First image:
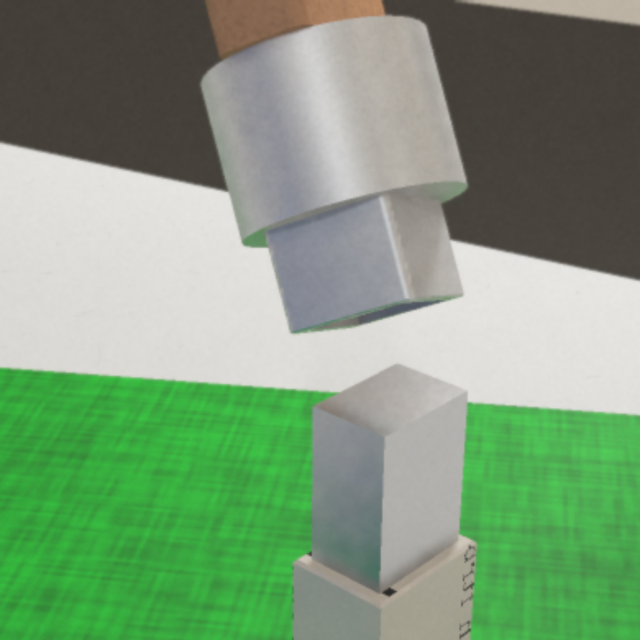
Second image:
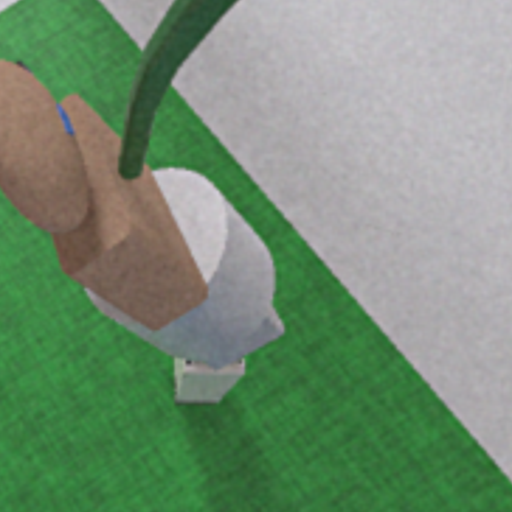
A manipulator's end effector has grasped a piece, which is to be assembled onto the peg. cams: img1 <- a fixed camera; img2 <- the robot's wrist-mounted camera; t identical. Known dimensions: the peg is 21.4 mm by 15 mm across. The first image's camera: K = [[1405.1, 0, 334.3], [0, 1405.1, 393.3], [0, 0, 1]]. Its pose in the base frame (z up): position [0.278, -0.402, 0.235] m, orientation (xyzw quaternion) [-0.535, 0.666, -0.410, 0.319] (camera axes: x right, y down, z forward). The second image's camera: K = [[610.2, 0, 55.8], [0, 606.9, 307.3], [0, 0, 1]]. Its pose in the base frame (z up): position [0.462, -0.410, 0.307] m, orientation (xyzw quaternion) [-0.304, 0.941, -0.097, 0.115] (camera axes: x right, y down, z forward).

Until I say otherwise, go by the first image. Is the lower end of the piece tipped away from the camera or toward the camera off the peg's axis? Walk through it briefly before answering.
If it were straight, the piece would be seen about 66° from end-on
It's seen about 93° from end-on
Its top leans 93 - 66 = 27° away from the camera, so its lower end points toward the camera
So: Toward

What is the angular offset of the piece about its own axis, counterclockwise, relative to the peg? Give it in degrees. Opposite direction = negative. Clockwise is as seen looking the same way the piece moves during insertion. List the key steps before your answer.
Across its lower end, its midline runs from x=321, y=331 to x=442, y=297
Matched to the peg, that would run from x=335, y=329 to x=429, y=299
So it's rolled about 23° counterclockwise
So: 23

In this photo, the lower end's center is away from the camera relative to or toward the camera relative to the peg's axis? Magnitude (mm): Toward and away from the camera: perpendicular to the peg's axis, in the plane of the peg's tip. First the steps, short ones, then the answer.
The first image: lower end at x=380, y=314, peg at x=391, y=398
The second image: lower end at x=229, y=311, peg at x=221, y=313
Let g be the gap along the axis, d the offset away from the first image's camera, and s the offset to the right in the first image
s ≈ -2.1 mm
In the first image it looks 12.9 mm out along the axis: 0.89 g + 0.46 d = 12.9
In the second image it looks 1.7 mm across the axis (right is positive): -0.89 d + 0.47 s = 1.7
Solving: g = 16.1 mm, d = -3.0 mm
So: Toward, 3.0 mm

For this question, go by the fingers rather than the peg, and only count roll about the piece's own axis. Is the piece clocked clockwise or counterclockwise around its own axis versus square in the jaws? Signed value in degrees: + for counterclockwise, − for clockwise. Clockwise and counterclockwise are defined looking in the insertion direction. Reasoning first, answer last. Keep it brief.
Across its lower end, its midline runs from x=321, y=331 to x=442, y=297
Square in the fingers, that would run from x=329, y=330 to x=434, y=298
So it's rolled about 15° counterclockwise
So: 15

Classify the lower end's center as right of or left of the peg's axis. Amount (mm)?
Left, 2.1 mm

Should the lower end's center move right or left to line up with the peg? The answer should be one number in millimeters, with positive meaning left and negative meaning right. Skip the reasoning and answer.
-2.1

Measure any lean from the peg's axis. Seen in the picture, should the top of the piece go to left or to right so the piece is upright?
right

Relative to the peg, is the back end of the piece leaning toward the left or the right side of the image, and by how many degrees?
Toward the left side, 16 degrees

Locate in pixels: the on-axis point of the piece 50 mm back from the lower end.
x=299, y=3

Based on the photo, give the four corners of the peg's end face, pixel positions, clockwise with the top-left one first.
x=312, y=406, x=397, y=362, x=468, y=390, x=384, y=437

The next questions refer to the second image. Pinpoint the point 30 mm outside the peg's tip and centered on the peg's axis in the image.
x=233, y=282

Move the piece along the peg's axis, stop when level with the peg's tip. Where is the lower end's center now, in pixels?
x=222, y=325

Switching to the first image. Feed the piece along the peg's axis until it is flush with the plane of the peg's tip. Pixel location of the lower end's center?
x=377, y=406
